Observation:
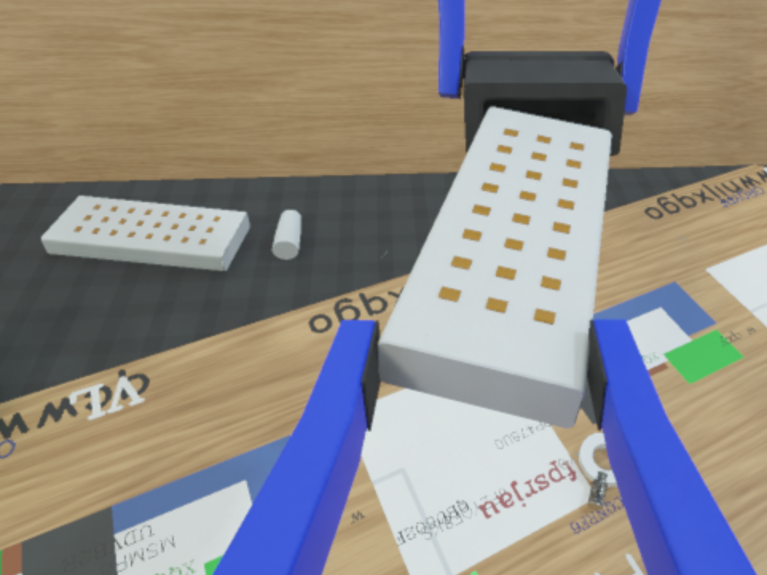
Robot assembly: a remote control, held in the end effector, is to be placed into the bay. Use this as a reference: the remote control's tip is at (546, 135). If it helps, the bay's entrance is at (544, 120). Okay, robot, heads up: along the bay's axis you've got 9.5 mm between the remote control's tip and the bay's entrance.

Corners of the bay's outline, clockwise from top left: (482, 100), (607, 100), (603, 139), (482, 139)
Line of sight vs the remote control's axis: 29°
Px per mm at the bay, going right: 2.6
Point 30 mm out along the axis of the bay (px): (551, 151)
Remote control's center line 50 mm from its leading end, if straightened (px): (560, 197)
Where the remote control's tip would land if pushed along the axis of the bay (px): (544, 126)
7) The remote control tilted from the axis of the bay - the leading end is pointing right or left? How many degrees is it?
Right, 13°
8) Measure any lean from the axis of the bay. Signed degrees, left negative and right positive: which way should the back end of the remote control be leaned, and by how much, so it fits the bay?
+13°
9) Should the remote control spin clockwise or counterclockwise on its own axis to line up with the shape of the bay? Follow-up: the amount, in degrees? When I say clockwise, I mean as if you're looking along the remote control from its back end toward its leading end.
Counterclockwise, 7°
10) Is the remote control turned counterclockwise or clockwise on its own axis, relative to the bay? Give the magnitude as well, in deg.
Clockwise, 7°
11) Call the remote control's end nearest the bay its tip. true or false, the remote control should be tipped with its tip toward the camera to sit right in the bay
false
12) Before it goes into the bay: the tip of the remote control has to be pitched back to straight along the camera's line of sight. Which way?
Away from the lens
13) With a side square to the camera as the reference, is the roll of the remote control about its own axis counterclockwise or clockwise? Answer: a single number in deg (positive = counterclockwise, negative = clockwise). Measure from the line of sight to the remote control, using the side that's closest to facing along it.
4
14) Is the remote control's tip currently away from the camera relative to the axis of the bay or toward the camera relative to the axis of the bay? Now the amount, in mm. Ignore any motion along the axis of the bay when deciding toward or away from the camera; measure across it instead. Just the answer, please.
Away, 2.5 mm
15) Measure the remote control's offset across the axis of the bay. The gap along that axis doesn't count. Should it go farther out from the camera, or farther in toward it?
Farther in toward the camera, 2.5 mm.
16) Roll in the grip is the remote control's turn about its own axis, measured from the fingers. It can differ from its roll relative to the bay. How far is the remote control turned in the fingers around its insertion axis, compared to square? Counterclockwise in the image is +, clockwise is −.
-7°
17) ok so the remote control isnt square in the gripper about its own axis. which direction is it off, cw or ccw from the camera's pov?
cw
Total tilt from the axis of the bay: 14°
